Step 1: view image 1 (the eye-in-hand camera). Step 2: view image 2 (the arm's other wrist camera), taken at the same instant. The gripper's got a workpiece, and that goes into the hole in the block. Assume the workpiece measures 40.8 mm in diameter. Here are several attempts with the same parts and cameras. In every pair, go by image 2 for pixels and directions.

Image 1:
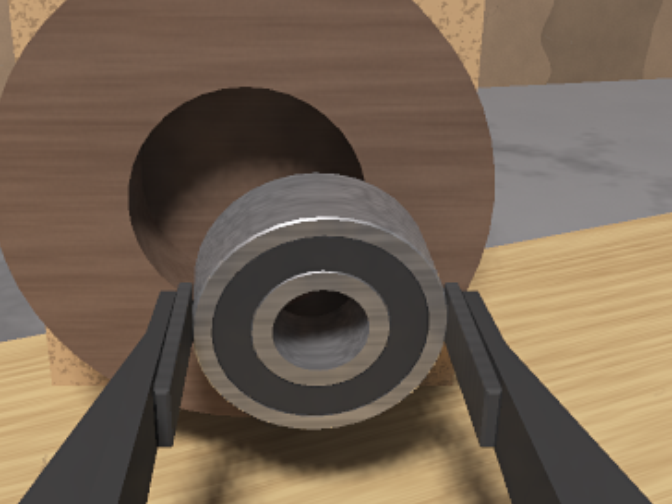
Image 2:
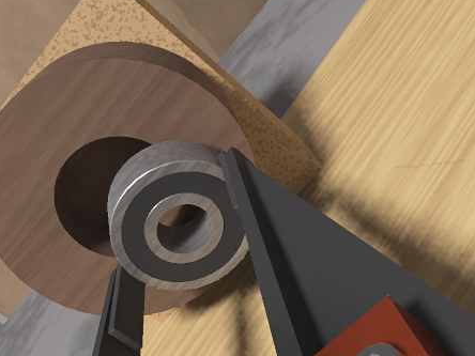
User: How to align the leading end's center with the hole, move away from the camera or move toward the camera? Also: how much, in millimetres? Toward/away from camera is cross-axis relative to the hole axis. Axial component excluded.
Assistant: Away, 1.4 mm
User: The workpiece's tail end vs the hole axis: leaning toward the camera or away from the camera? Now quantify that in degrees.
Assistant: Away, 1°
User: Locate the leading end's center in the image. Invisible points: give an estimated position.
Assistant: (175, 203)
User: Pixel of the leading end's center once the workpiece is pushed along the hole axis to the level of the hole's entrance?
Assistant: (175, 198)

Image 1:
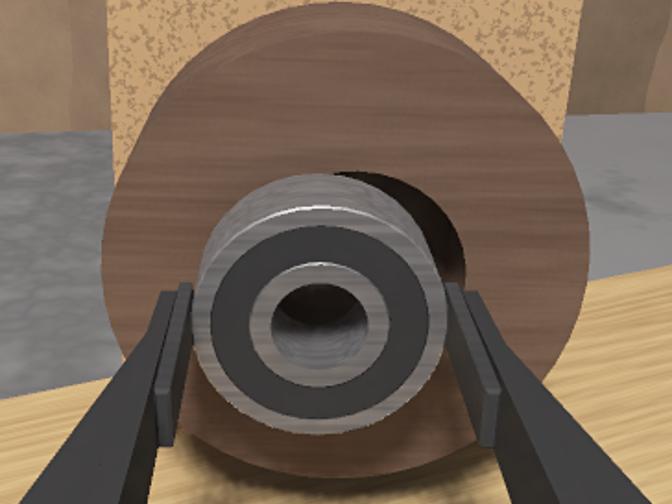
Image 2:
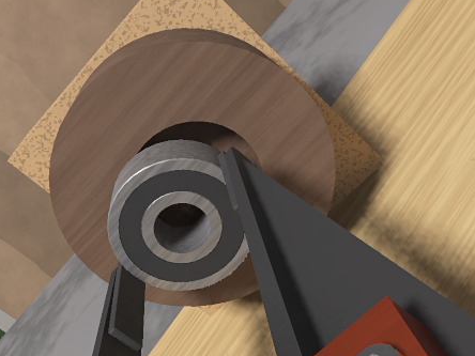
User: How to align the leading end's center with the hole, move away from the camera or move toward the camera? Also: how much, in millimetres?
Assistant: Toward, 3.4 mm
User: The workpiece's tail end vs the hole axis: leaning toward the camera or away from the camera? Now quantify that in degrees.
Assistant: 0°
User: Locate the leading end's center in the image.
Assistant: (179, 204)
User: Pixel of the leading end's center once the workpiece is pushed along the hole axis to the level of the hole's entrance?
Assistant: (179, 199)

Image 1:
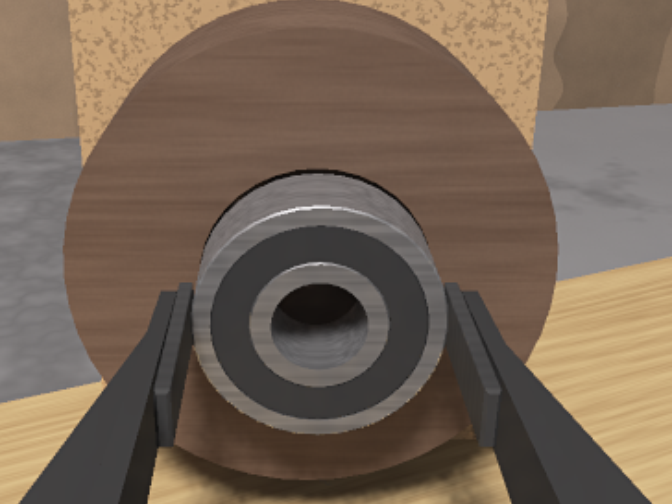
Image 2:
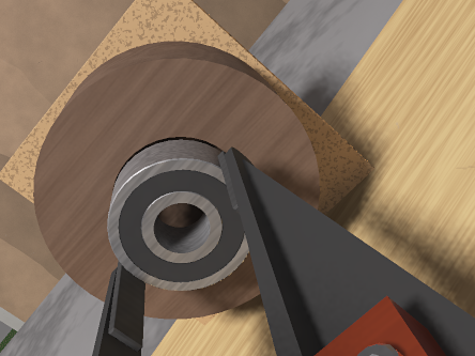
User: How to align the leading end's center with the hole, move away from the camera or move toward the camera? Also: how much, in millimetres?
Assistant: 0.0 mm
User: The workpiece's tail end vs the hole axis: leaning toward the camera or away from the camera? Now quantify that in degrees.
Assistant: 0°
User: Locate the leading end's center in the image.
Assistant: (179, 204)
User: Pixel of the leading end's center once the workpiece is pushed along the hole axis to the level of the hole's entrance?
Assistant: (179, 201)
